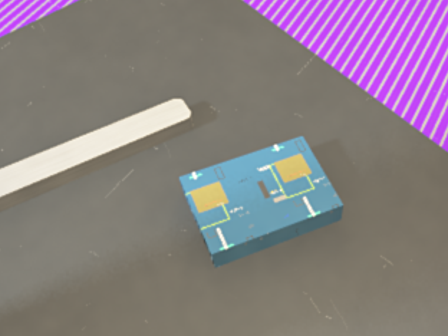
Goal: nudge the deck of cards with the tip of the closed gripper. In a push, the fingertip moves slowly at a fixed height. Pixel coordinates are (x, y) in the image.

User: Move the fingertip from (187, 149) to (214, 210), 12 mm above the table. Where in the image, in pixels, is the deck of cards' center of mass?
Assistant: (260, 198)

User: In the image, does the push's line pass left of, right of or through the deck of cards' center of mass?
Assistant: Left of it

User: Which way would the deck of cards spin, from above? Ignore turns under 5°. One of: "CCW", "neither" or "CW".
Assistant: CCW
